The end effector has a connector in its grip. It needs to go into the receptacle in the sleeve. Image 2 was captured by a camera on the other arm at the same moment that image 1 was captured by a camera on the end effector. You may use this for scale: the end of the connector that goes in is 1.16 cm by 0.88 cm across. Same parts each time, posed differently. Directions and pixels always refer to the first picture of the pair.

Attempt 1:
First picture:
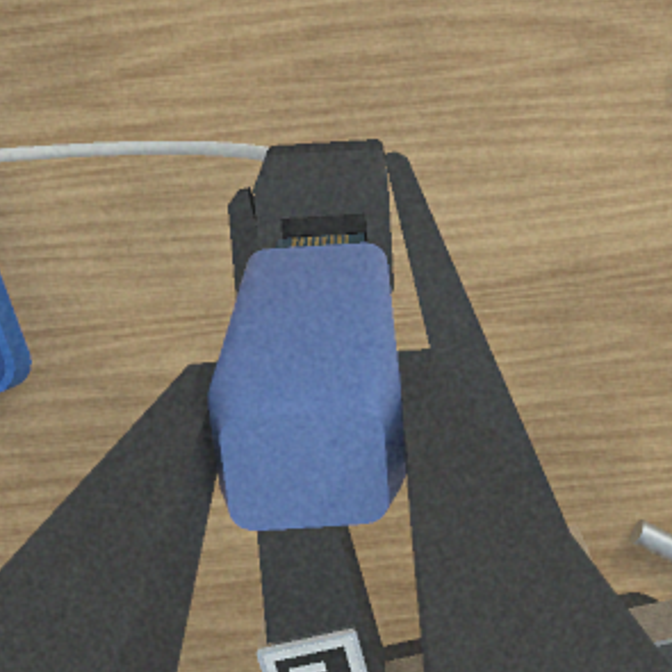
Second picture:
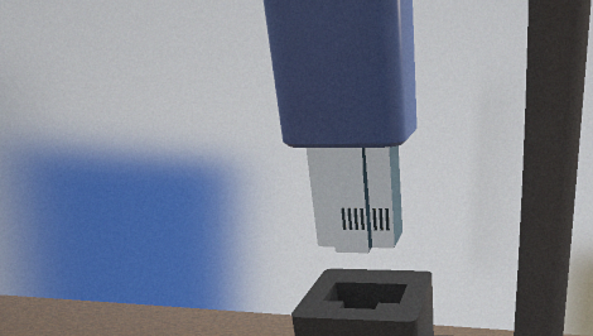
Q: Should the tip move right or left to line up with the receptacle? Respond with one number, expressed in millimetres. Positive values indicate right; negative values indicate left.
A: 0
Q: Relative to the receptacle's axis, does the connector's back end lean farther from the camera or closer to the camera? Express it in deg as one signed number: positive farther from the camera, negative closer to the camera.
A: 0
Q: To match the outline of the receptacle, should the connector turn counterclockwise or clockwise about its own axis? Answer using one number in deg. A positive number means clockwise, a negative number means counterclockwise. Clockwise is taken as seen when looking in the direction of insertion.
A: 0
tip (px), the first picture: (323, 259)
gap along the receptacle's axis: 9 mm

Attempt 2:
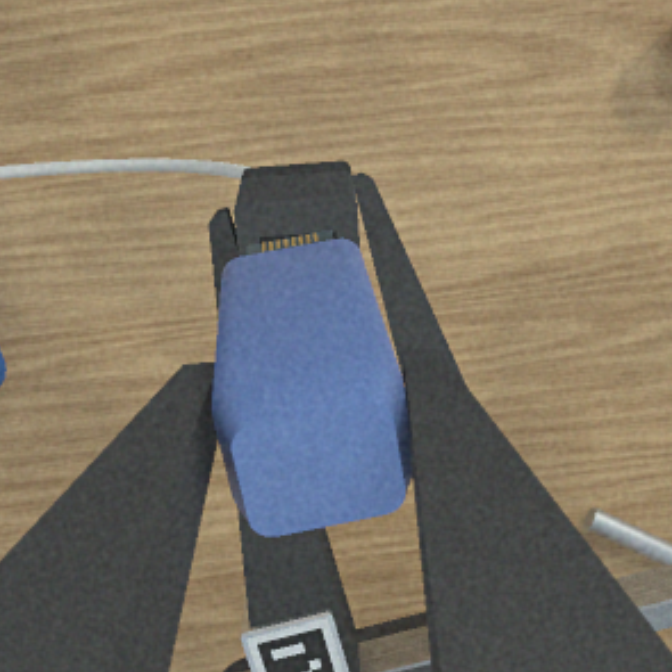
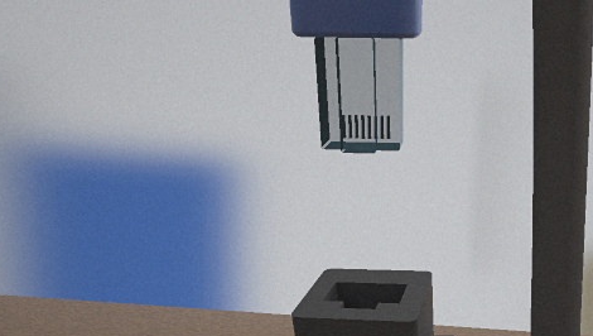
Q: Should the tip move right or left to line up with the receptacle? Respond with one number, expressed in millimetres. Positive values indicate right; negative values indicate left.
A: +1
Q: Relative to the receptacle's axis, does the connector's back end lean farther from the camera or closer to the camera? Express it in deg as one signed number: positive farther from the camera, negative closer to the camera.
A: 0
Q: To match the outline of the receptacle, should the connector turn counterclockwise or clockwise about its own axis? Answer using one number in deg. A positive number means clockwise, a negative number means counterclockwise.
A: +6
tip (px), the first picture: (293, 260)
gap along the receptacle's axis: 21 mm
